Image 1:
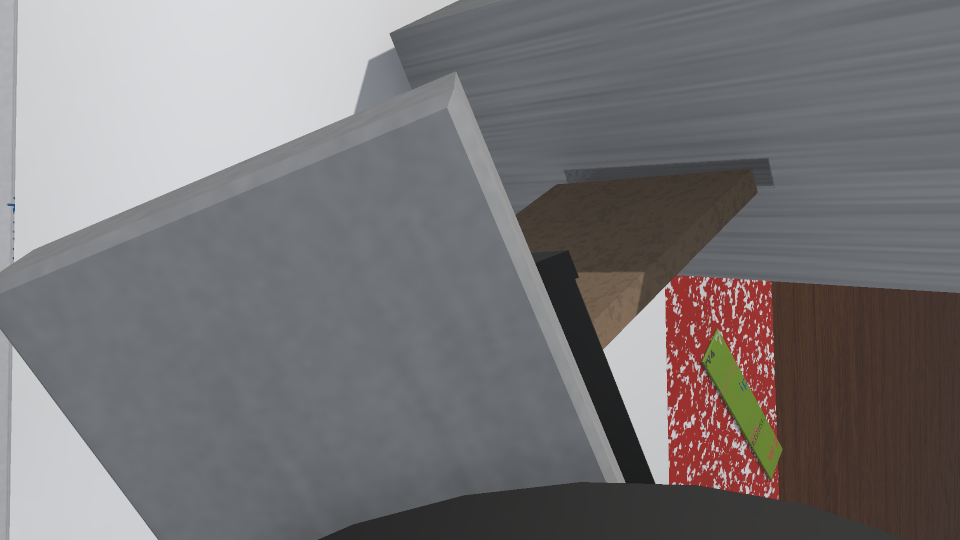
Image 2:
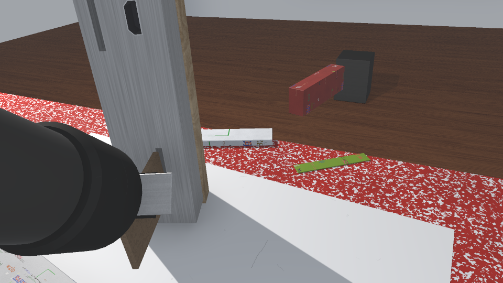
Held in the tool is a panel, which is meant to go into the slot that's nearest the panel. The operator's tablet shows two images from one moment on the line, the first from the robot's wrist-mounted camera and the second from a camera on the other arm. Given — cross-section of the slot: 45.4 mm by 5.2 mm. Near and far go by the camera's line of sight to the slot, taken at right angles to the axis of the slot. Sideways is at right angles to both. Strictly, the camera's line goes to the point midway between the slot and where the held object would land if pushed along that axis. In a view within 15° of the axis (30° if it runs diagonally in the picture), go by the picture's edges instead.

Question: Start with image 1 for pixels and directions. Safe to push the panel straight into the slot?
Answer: No. Twist the panel 3° clockwise, as seen from its rear end. Then push it straight in.
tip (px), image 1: x=646, y=187
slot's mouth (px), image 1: x=656, y=178
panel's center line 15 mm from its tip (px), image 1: x=602, y=224
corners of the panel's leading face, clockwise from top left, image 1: x=557, y=183, x=752, y=167, x=758, y=191, x=563, y=202
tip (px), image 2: x=161, y=173
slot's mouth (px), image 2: x=162, y=170
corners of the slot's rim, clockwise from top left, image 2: x=155, y=148, x=161, y=148, x=169, y=191, x=164, y=191
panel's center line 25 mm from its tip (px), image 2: x=152, y=191
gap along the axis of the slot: 4.0 mm
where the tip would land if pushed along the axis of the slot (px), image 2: x=162, y=170
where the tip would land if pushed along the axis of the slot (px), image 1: x=656, y=178
